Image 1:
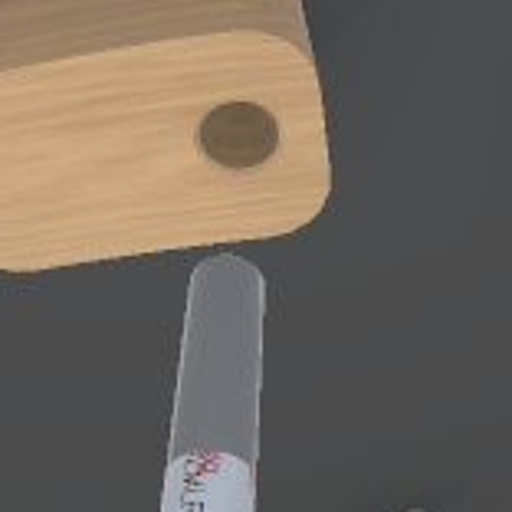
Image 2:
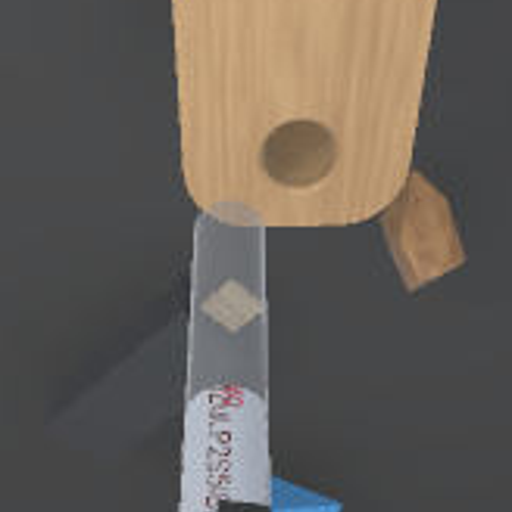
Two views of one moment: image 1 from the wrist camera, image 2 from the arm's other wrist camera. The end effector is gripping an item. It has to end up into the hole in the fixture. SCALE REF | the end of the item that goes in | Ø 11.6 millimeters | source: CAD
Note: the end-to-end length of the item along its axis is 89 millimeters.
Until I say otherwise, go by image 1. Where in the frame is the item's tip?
[227, 281]
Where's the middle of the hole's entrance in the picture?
[239, 138]
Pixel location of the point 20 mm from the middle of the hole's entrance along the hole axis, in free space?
[243, 197]
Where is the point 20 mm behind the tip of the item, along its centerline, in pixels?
[220, 362]
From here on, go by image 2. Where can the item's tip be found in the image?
[229, 229]
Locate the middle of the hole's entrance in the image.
[299, 158]
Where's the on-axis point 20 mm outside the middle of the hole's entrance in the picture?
[302, 231]
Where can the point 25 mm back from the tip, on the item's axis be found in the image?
[227, 329]
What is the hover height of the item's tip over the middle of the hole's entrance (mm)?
25 mm
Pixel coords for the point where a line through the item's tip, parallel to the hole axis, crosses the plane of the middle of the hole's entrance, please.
[231, 137]
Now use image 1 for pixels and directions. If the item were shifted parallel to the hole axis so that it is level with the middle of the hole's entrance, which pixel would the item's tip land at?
[225, 200]
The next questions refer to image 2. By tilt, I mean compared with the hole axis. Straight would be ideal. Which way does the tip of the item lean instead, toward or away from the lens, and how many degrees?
Away from the lens, 4°
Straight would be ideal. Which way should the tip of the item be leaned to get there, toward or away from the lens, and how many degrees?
Toward the lens, 4°
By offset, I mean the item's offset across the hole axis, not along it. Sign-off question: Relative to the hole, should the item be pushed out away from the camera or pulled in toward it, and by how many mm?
Out away from the camera, 5 mm
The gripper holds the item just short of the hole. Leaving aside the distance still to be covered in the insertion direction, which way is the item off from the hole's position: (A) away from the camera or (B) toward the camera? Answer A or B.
B
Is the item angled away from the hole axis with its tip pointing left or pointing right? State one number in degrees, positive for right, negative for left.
0
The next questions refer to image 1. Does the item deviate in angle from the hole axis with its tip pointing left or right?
right
